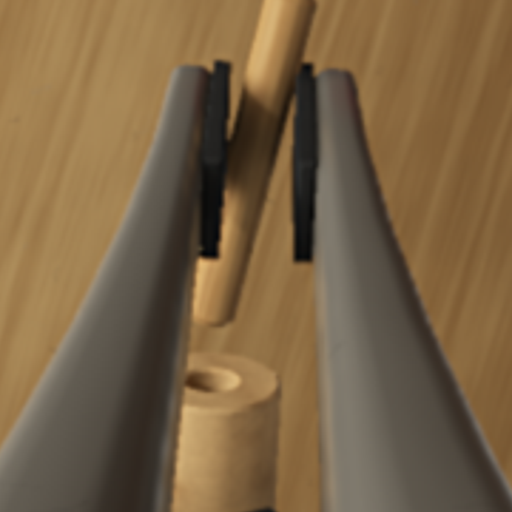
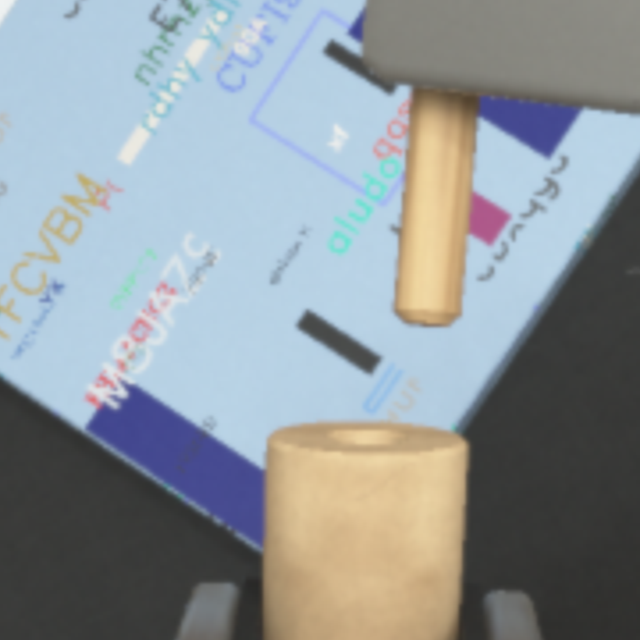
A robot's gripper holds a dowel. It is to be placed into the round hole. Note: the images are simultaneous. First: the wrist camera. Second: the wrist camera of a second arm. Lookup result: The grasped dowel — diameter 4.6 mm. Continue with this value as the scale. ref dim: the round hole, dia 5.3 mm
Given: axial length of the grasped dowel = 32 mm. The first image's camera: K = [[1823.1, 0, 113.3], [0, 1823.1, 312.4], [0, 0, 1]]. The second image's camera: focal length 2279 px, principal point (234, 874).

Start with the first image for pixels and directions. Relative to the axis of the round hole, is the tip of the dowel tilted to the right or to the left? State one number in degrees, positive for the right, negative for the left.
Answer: -11.8
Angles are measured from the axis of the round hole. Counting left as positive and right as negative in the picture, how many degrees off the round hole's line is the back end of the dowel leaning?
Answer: -11.8°
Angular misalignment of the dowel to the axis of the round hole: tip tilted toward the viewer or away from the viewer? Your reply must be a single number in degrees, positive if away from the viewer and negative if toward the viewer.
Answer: -2.2
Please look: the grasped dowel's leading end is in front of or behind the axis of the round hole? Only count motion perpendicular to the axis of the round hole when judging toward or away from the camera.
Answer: In front
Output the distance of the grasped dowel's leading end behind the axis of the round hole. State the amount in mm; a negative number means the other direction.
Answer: -4.2
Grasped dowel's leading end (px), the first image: (209, 320)
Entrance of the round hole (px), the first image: (210, 379)
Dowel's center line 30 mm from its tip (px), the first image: (288, 13)
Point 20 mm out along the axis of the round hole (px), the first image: (216, 186)
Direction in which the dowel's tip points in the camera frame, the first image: [-0.22, 0.91, 0.35]
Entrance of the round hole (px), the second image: (367, 436)
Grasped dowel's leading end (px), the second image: (426, 324)
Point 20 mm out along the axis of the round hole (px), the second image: (377, 135)
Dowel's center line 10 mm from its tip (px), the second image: (439, 171)
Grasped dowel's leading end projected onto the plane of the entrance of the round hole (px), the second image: (420, 442)
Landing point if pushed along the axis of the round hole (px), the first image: (206, 397)
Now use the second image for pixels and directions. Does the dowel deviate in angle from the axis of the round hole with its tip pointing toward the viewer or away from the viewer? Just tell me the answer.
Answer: Toward
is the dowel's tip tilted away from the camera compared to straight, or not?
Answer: no
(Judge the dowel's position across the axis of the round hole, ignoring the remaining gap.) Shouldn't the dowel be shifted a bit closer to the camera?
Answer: No
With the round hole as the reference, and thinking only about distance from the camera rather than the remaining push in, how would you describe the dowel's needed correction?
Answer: Further from the camera
